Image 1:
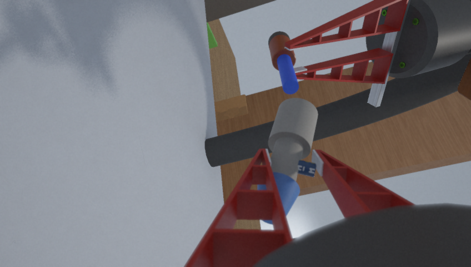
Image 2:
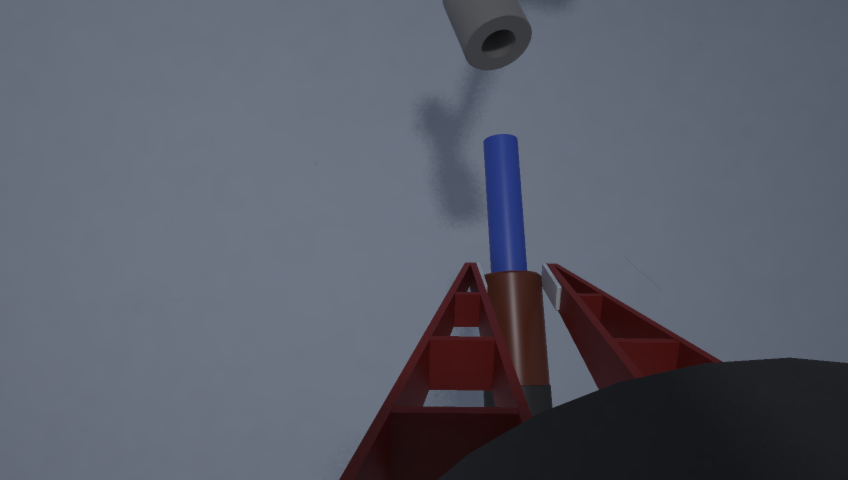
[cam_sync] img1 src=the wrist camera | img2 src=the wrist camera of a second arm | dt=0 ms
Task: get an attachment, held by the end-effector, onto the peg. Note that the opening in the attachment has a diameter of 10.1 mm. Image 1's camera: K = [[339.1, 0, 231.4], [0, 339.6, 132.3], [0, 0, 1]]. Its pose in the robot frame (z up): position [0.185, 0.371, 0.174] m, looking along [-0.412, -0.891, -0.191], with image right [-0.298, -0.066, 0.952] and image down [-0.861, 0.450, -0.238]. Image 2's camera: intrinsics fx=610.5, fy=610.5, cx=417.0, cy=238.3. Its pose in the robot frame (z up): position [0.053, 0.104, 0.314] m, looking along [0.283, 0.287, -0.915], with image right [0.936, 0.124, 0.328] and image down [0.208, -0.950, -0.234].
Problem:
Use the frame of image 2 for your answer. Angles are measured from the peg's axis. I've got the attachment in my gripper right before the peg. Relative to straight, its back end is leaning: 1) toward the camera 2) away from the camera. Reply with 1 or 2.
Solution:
2
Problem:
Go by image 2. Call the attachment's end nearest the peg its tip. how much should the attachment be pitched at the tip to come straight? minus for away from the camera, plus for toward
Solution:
-14°
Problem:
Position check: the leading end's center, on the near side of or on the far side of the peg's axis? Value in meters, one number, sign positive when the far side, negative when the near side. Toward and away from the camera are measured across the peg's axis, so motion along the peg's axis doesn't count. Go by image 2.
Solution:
+0.0004
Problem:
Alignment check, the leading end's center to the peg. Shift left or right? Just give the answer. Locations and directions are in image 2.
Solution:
left
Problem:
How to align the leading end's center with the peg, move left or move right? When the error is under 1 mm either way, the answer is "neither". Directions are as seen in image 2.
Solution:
left
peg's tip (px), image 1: (290, 87)
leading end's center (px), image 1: (297, 112)
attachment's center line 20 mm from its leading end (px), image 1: (290, 141)
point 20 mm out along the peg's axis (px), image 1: (295, 104)
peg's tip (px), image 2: (500, 140)
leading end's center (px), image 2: (498, 44)
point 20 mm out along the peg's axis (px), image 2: (495, 74)
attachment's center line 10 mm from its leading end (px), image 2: (487, 21)
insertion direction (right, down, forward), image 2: [0.03, 0.97, -0.24]
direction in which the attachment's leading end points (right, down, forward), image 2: [0.25, 0.83, -0.49]
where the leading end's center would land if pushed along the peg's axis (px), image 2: (505, 141)
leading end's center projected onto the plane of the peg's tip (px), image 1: (290, 85)
